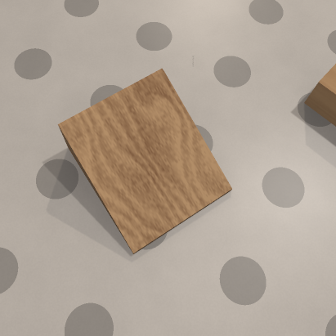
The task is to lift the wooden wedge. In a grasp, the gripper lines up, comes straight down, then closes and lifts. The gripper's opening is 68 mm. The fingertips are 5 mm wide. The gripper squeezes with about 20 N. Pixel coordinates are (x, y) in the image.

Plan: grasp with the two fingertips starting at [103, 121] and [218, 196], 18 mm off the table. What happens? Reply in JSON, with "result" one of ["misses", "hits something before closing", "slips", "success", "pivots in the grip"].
{"result": "hits something before closing"}
